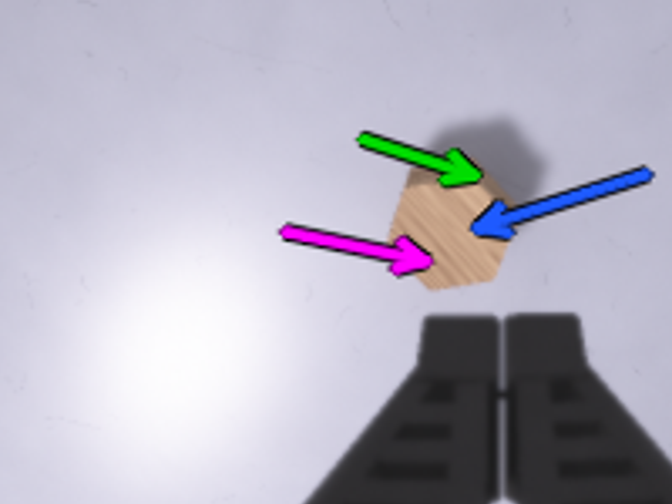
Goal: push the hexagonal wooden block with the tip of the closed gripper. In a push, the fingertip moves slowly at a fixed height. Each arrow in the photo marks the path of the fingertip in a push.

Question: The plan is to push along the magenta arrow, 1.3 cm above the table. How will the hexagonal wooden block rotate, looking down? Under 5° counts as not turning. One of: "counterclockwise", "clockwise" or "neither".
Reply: counterclockwise
